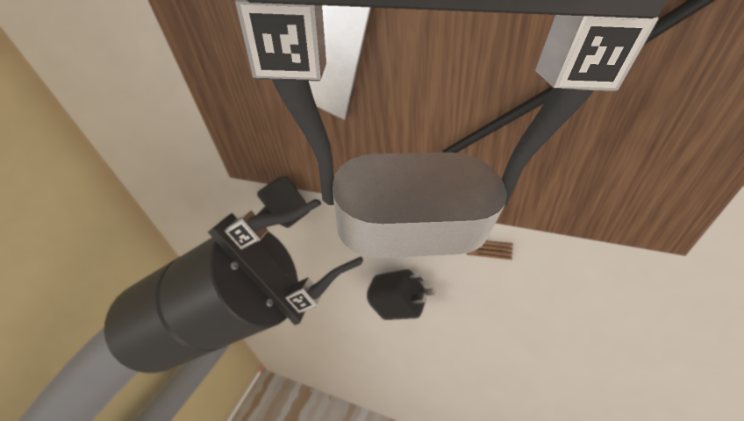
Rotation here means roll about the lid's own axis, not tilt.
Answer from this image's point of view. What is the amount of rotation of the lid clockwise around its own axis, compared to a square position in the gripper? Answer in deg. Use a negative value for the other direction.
-4
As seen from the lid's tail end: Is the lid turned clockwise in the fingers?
No
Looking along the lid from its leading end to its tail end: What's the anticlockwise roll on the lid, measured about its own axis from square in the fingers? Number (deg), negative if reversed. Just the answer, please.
-4
